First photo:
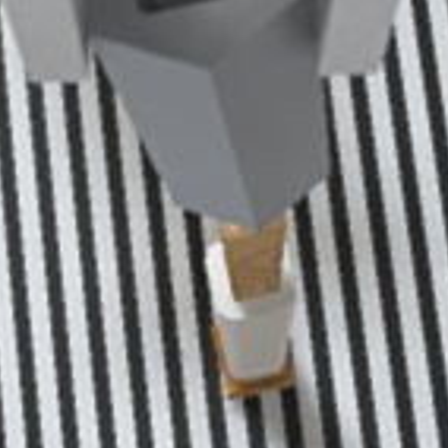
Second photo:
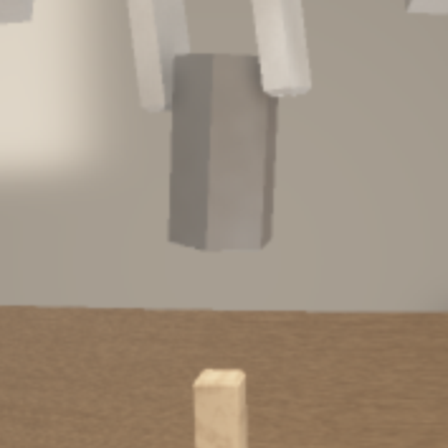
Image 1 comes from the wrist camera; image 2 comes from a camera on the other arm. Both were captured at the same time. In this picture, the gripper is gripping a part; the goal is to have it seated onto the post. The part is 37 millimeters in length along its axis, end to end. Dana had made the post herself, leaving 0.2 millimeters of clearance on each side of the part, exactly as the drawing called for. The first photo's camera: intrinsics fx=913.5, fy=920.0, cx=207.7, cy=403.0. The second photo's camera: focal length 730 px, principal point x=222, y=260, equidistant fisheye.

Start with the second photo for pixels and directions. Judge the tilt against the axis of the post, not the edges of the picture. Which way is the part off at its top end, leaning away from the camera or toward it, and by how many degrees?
Toward the camera, 6.0°

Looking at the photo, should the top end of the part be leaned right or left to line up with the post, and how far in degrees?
Left, 4.2°

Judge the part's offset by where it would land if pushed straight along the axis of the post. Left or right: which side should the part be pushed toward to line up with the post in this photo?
left

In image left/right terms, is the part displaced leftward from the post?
No

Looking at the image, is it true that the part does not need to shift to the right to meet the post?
Yes

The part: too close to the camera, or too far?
Too far
